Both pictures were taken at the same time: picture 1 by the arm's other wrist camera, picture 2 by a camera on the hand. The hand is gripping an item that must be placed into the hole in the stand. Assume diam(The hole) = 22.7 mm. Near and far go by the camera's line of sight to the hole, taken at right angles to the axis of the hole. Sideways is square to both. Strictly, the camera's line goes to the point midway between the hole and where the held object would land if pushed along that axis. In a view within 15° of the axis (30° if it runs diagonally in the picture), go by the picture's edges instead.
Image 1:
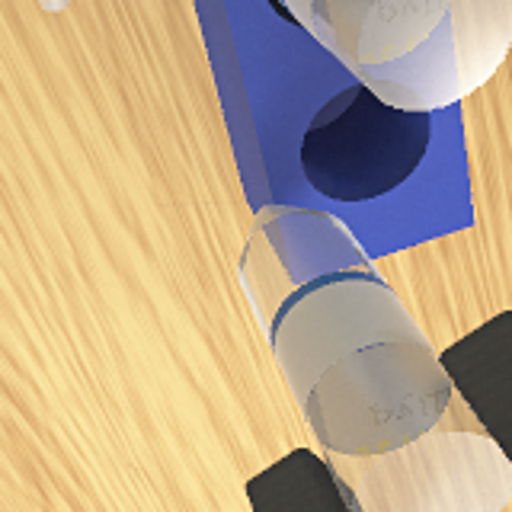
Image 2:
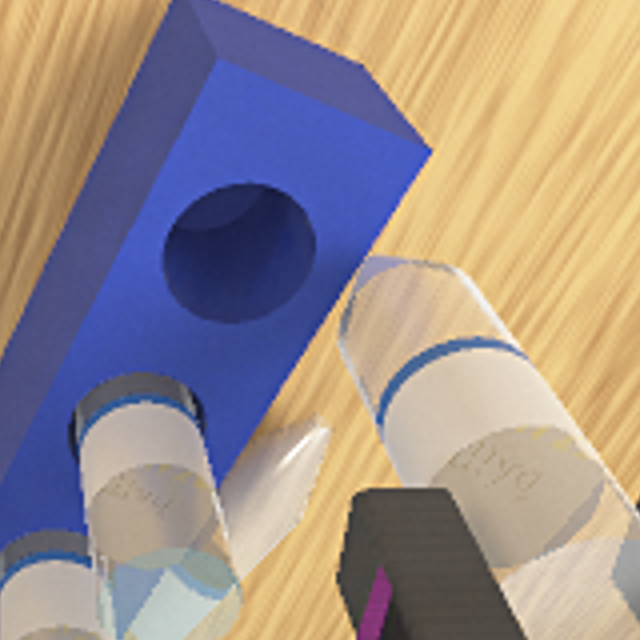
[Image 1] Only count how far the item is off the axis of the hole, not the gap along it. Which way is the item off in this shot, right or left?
It's off to the left.
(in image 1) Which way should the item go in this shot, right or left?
It should go right.
